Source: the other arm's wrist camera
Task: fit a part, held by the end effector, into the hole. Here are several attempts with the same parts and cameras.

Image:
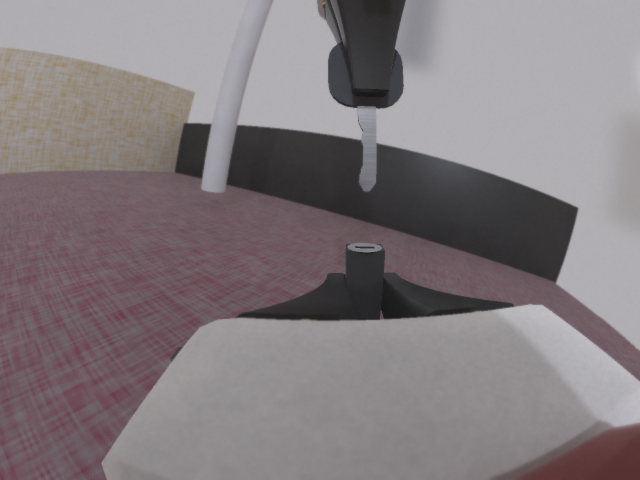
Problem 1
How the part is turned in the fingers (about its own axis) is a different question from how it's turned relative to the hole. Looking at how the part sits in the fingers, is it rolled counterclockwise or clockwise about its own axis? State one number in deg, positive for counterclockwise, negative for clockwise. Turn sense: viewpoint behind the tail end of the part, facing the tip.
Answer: 0.0
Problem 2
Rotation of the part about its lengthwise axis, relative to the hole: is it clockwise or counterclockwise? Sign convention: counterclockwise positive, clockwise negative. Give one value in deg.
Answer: 0.0
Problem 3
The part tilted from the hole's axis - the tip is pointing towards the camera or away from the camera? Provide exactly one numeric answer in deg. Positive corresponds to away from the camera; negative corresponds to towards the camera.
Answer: 0.0
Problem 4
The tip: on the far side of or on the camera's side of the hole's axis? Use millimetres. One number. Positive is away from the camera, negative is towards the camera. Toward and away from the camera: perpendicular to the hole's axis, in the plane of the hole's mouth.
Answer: 0
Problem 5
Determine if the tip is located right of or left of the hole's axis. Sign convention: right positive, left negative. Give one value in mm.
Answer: 0

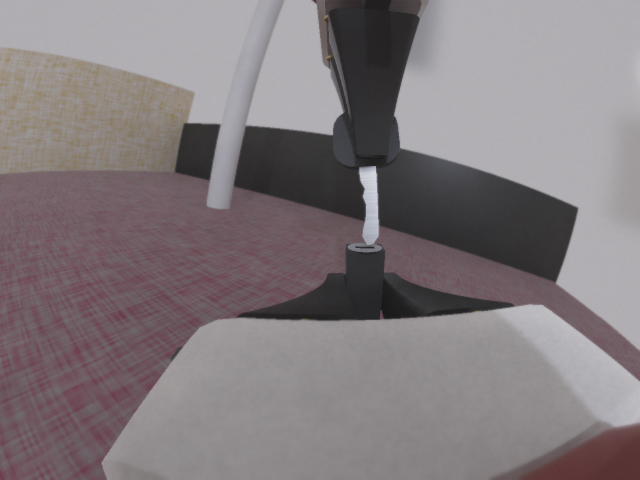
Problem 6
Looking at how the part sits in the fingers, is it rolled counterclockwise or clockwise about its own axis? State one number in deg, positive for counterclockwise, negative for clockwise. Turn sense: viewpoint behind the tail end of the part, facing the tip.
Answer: -13.0
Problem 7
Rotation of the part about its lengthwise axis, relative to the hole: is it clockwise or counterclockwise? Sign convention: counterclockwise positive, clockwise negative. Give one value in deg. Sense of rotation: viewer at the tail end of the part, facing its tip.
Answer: -13.1
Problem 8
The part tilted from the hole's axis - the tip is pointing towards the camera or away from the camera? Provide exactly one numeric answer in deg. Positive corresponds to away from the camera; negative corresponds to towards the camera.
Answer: -20.0
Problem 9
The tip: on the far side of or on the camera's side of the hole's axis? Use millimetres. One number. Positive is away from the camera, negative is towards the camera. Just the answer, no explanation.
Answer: 0
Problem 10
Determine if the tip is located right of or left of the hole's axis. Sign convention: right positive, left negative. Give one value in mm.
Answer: +2

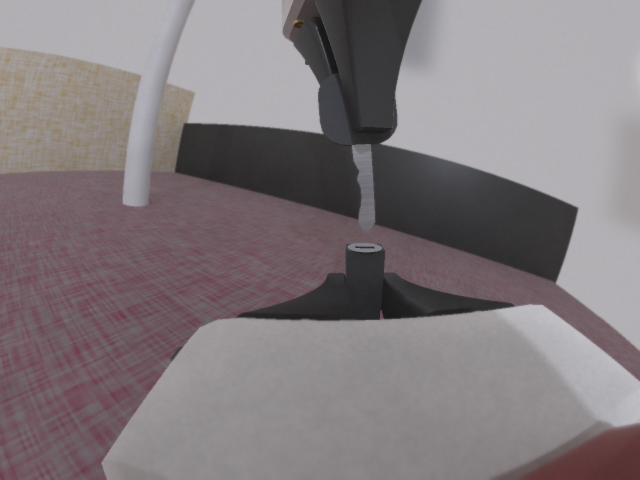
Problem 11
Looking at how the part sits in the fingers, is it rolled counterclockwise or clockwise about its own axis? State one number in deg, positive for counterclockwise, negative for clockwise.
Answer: -20.6
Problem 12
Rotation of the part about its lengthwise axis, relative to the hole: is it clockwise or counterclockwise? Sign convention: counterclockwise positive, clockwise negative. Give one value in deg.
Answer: -0.2
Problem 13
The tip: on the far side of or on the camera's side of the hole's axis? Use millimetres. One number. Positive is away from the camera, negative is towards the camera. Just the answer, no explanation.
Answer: -1
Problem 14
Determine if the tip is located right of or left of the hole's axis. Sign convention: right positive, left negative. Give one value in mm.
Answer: 0

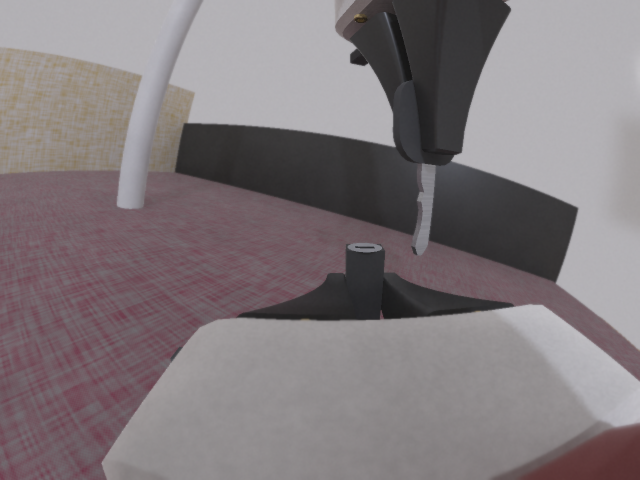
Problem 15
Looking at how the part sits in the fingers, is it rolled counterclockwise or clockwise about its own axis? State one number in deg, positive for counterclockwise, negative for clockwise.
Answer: +3.6
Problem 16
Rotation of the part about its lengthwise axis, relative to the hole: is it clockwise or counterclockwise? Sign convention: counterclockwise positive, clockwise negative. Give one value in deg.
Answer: +25.8
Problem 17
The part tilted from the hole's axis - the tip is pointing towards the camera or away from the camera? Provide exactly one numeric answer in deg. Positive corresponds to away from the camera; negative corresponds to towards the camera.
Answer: +1.3
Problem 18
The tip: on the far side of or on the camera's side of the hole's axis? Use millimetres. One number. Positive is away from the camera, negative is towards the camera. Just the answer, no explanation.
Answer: -5
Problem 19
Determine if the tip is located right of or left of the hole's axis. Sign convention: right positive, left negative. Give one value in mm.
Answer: +18

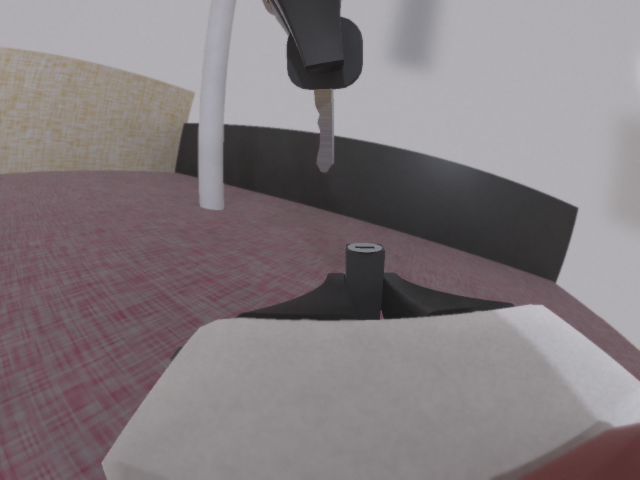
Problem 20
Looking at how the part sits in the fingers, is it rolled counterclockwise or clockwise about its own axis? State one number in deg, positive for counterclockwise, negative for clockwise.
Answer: -18.9
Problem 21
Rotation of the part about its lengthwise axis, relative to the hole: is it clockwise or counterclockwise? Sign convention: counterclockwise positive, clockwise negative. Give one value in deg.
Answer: -18.9
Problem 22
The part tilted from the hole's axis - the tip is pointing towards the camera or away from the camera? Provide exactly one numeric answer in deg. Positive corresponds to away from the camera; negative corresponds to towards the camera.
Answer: +13.9
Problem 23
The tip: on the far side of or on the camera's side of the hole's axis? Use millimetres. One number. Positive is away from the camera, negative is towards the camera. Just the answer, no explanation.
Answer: +4
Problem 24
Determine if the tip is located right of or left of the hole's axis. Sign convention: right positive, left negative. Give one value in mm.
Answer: -15

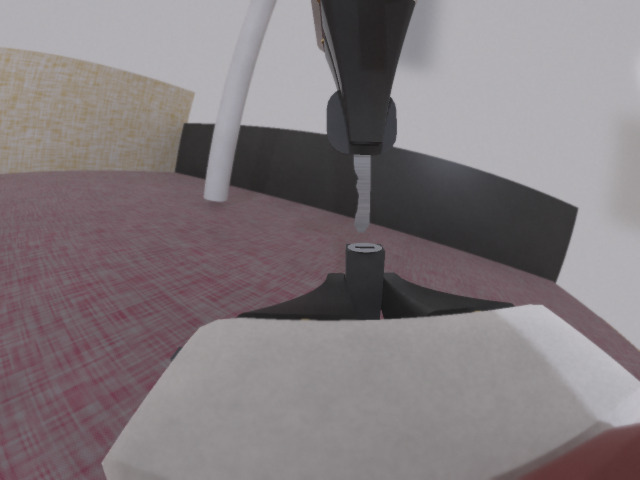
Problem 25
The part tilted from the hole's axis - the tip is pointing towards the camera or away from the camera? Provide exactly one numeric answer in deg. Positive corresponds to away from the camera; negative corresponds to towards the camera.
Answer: 0.0
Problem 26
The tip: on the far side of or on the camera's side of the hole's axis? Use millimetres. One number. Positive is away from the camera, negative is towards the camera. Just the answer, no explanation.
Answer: +9
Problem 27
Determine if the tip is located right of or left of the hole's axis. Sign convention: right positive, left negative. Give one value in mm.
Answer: -2

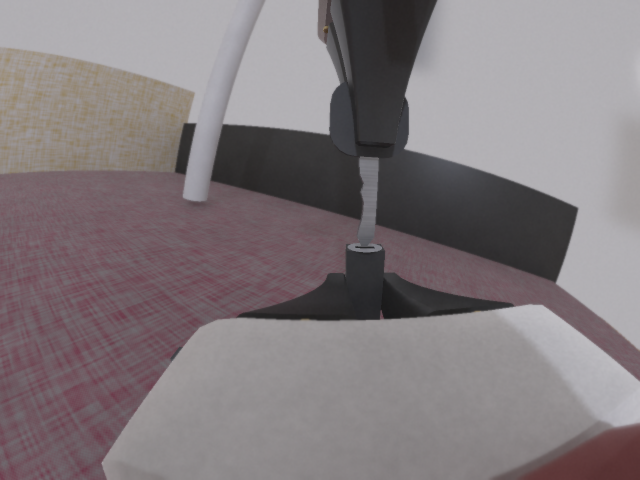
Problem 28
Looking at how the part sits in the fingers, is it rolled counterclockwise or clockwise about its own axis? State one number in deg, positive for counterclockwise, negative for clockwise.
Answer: 0.0
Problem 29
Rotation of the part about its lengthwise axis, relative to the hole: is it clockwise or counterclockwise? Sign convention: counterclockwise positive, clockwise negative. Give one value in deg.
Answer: +4.3
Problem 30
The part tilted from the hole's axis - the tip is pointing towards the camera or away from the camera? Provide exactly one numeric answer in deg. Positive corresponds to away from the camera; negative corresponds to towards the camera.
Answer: -0.5
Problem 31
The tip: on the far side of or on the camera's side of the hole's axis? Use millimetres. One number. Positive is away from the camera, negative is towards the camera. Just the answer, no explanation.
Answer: -4
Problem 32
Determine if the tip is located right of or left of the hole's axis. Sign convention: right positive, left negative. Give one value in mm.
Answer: 0
